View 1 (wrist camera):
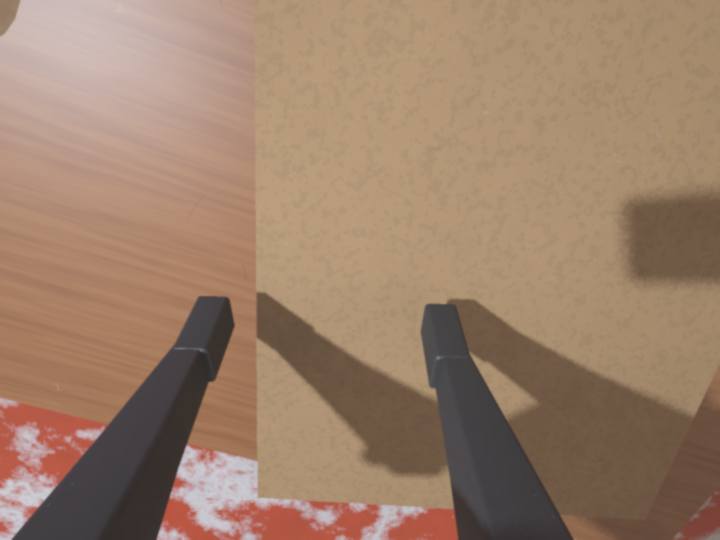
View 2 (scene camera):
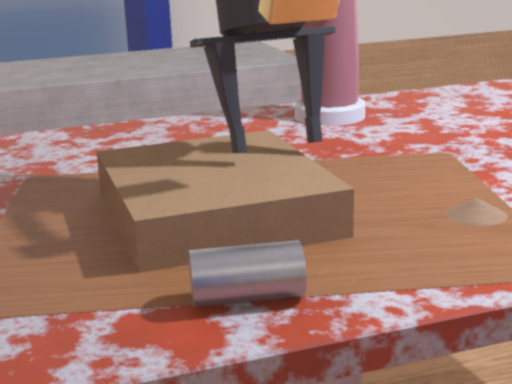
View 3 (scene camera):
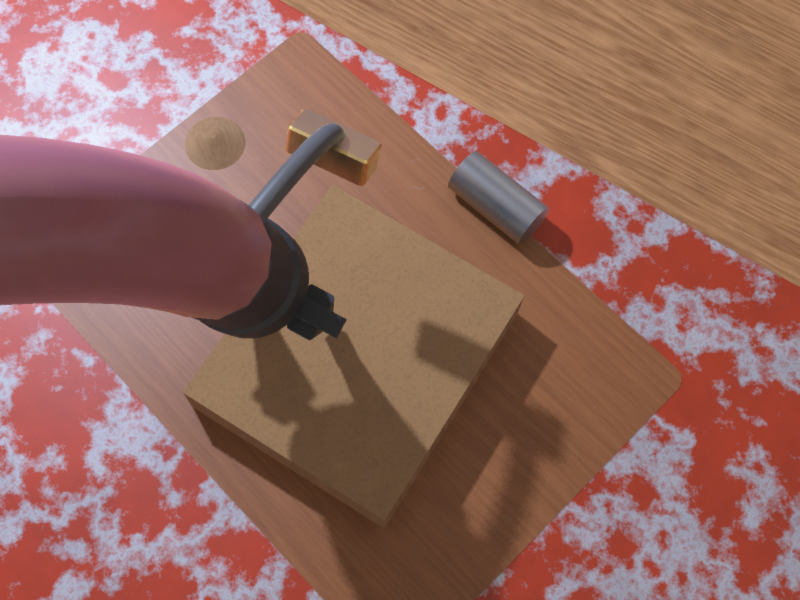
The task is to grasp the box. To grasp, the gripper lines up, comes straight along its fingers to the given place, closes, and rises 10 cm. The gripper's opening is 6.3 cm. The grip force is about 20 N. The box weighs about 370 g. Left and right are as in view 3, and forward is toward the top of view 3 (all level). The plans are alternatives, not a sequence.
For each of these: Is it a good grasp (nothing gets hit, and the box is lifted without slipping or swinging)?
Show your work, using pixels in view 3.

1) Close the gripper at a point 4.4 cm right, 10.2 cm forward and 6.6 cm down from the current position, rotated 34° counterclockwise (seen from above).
Open fingertips: (310, 216) and (385, 211)
Their height above the table: -1.4 cm
Way in: a finger hits the table at (299, 221).
Answer: No.

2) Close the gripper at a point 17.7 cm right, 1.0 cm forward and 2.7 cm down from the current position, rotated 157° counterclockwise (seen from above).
Open fingertips: (489, 271) and (540, 331)
Their height above the table: 2.6 cm
Way in: clear.
The fingers overlap it by 1.6 cm from their tips.
They meet a corner or a slope.
That's too steep for friction to hold.
Answer: No.
